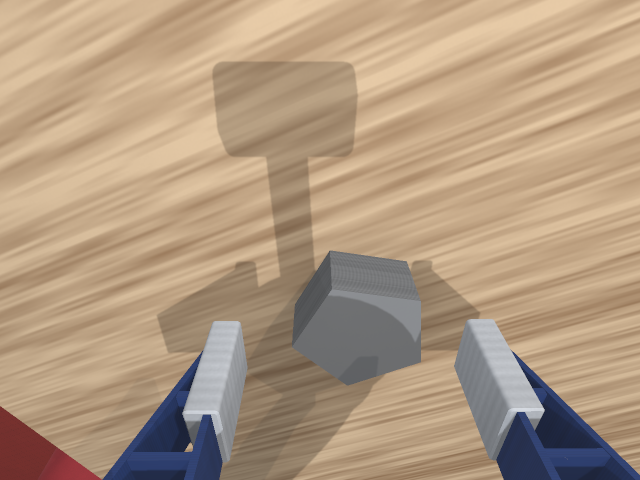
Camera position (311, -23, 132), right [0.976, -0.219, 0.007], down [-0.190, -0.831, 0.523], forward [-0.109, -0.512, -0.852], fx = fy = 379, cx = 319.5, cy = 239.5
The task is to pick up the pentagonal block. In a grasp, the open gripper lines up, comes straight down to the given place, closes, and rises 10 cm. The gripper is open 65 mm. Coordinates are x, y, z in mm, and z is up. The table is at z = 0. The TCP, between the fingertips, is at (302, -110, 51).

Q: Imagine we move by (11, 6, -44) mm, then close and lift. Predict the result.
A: A finger catches its edge, and pushes it aside.

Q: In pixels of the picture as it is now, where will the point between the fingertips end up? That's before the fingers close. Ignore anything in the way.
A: (368, 243)
